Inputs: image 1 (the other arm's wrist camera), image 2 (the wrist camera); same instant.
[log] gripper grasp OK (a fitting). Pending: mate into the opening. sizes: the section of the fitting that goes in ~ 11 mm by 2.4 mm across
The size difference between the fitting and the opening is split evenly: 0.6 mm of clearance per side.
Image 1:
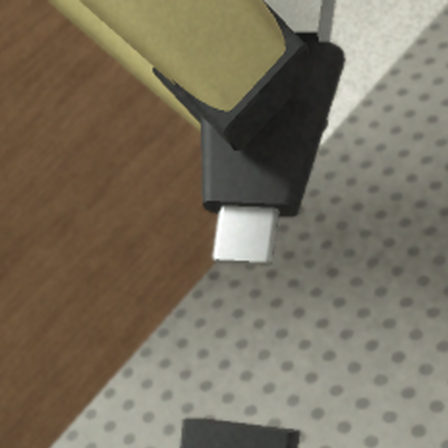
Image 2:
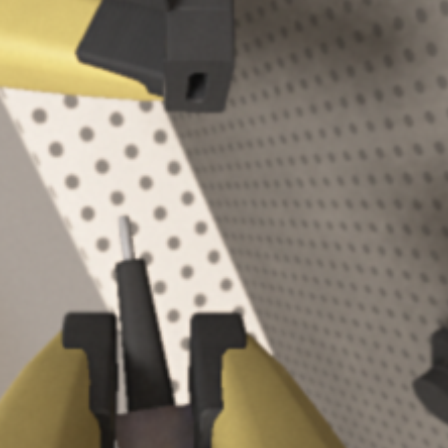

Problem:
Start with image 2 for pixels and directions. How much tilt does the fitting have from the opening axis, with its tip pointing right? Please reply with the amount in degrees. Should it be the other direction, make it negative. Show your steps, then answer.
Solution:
Tip at [123, 223]
30 mm back along its center line: [145, 371]
If it were straight, that would be at [122, 373]
The difference has a component of 22.6 px right
At about 5.21 px/mm, that's 22.6 / 5.21 = 4.3 mm
Its rear end leans asin(4.3 / 30) = 8° that way, so its tip points left
Answer: -8
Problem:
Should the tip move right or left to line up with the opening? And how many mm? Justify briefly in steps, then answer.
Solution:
Tip at [123, 223], opening at [197, 88]
Gap along the axis ≈ 29.5 mm
Pushed straight in, it lands at [124, 87]
Its miss has a component of 72.6 px left
Scale that way ≈ 4.83 px/mm
Offset = 72.6 / 4.83 = 15.0 mm
Answer: right, 15.0 mm
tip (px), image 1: [242, 262]
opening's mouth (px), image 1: [243, 424]
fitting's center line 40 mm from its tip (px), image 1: [273, 46]
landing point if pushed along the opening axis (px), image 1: [224, 426]
